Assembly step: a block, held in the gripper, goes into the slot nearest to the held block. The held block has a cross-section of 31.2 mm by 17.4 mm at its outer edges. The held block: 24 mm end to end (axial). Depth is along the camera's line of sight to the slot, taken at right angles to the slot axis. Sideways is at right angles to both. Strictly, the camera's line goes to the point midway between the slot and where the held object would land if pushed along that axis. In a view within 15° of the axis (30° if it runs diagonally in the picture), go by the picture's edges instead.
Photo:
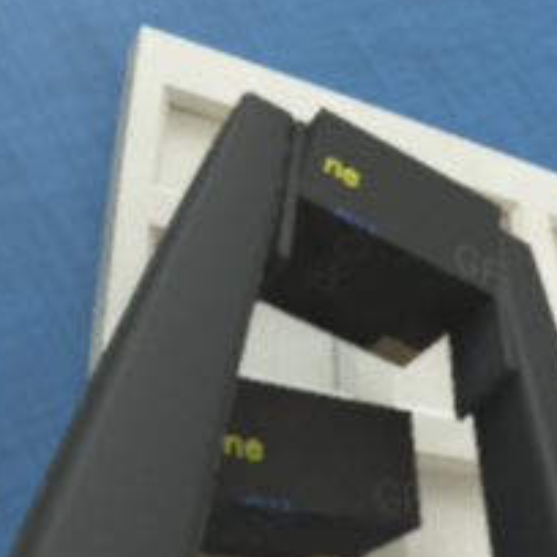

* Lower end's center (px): (325, 283)
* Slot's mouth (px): (252, 312)
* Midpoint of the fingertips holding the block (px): (377, 199)
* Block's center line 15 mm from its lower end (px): (375, 233)
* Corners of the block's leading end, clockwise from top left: (249, 197), (415, 282), (402, 369), (221, 283)
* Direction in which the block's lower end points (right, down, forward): [-0.52, 0.54, 0.66]

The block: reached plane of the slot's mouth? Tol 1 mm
No
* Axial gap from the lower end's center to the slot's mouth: 13 mm
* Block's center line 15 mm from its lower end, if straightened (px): (375, 233)
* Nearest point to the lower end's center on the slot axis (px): (288, 275)
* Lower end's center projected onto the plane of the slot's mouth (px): (288, 319)

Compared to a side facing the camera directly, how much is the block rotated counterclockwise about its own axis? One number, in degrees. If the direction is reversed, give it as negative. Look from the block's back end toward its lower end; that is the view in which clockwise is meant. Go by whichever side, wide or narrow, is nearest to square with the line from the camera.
25

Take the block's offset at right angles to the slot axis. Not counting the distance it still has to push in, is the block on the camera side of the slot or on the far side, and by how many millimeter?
On the far side, 4 mm.

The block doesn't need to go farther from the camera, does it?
No, it doesn't.

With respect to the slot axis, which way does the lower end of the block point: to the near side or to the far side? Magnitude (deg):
0°

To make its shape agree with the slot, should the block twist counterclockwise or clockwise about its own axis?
Counterclockwise
